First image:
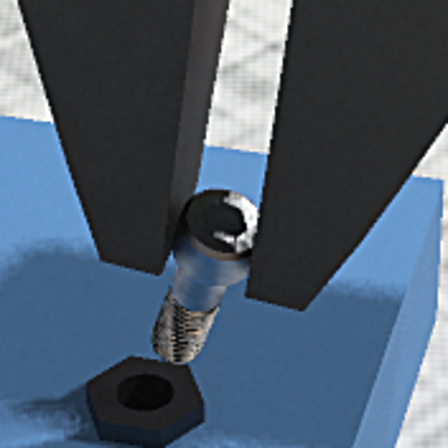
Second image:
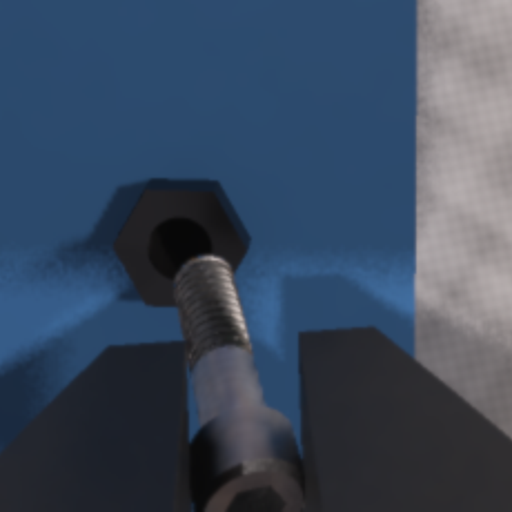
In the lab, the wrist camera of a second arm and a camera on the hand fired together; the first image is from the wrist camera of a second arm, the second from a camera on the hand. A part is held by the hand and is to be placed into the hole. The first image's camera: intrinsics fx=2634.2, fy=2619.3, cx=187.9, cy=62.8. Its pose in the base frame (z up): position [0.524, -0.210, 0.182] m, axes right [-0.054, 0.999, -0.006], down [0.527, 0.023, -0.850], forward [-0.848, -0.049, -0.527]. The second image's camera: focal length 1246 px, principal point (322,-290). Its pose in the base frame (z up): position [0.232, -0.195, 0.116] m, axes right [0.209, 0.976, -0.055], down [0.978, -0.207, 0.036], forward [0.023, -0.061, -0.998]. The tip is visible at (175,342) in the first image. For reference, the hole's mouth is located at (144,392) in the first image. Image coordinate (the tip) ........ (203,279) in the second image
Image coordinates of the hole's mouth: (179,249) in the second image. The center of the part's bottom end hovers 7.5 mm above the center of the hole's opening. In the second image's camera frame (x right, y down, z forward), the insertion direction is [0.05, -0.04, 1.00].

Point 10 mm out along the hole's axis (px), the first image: (143,323)
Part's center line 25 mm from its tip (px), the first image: (223,222)
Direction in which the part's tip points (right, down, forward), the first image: [-0.21, 0.60, 0.78]
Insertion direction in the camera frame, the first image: [0.01, 0.85, 0.53]
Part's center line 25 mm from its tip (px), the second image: (253,508)
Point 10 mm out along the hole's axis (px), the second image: (162,297)
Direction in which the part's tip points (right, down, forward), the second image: [-0.25, -0.31, 0.92]
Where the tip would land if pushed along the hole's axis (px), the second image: (213,243)
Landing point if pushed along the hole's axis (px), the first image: (176,394)
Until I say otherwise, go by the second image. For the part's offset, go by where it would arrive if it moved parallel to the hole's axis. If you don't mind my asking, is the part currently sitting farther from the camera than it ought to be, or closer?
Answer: closer
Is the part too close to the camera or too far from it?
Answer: Too close
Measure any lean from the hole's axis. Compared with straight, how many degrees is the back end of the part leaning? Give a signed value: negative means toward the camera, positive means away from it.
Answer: +10°
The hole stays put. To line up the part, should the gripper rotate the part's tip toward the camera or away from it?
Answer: Rotate the tip 10° away from the camera.
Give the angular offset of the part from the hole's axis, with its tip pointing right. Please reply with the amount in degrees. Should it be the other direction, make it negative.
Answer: -22
